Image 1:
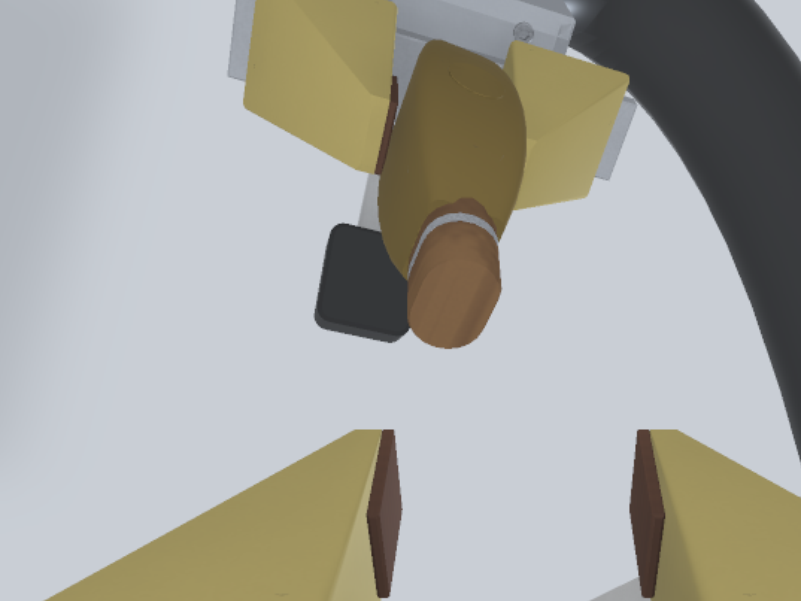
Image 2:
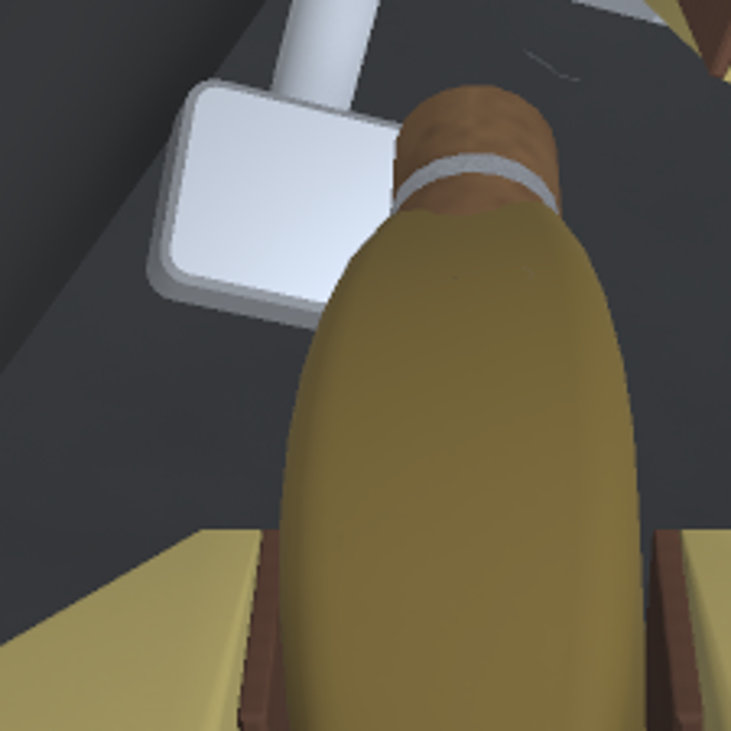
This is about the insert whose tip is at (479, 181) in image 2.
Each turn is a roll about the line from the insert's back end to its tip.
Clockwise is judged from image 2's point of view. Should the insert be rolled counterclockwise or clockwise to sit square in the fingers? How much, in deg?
Clockwise, 6°

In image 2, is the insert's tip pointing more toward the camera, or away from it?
Away

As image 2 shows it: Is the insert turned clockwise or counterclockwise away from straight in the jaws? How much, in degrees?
Counterclockwise, 6°

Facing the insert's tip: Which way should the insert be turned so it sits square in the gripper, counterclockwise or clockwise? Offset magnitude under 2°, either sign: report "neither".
Counterclockwise
